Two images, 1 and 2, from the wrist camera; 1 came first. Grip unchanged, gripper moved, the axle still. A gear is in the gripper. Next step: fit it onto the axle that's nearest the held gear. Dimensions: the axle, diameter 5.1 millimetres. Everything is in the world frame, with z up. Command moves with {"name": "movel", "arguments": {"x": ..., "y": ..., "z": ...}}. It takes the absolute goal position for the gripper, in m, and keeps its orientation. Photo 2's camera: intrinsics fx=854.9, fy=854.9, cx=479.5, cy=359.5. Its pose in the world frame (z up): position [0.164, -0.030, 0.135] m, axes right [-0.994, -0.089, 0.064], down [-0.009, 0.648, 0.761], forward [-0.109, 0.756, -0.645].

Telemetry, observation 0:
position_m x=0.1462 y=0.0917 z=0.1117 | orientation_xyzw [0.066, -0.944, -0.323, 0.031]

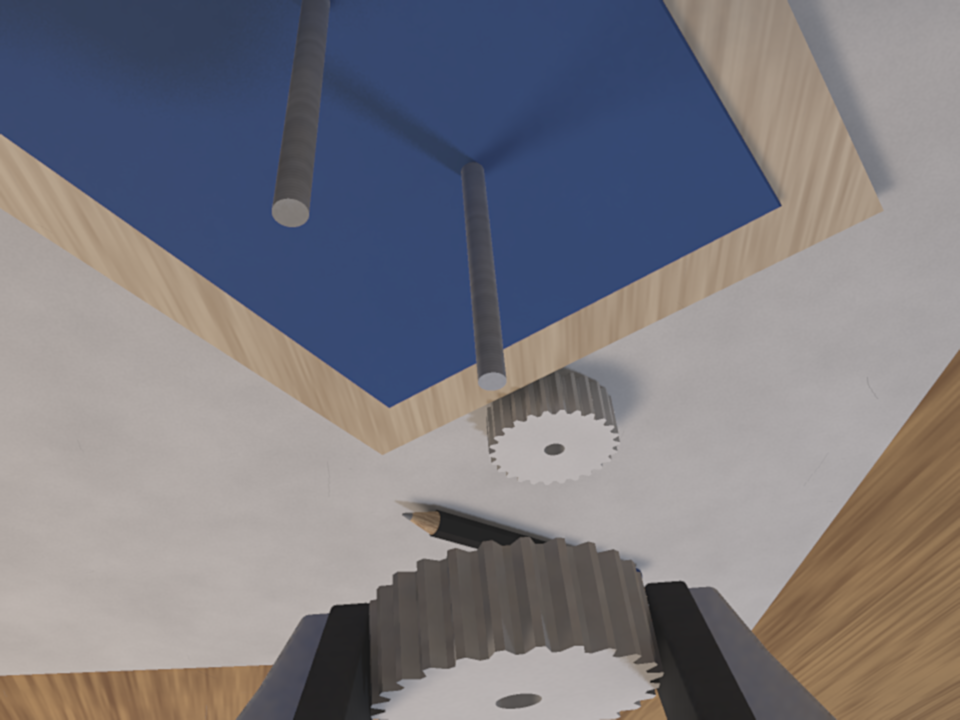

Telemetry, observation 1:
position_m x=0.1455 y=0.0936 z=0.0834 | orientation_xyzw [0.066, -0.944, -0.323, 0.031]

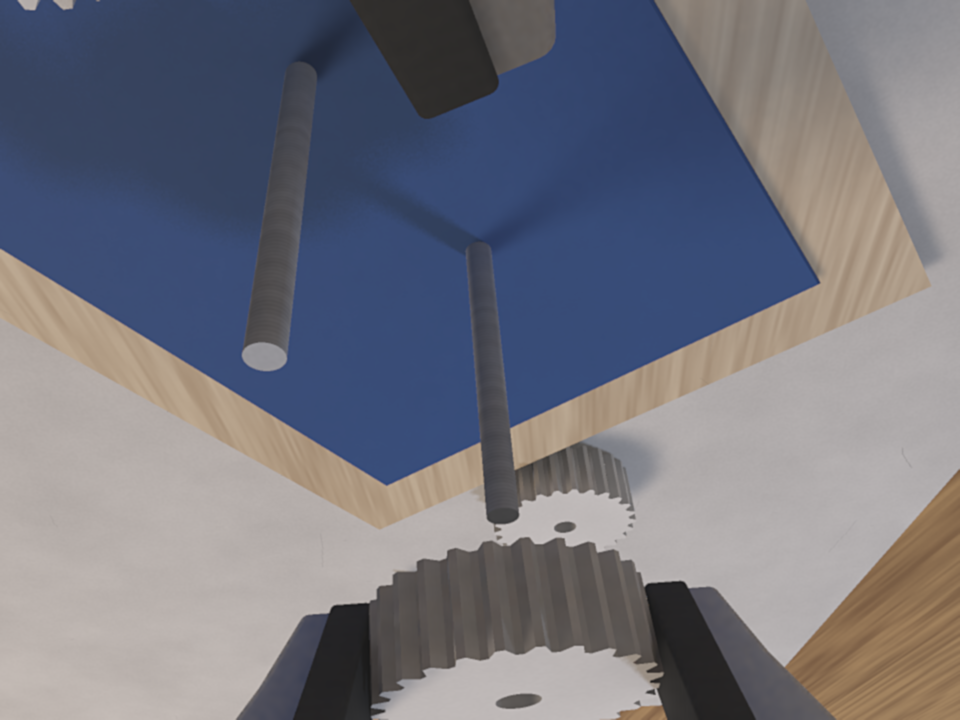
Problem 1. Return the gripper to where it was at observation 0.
{"name": "movel", "arguments": {"x": 0.1462, "y": 0.0917, "z": 0.1117}}
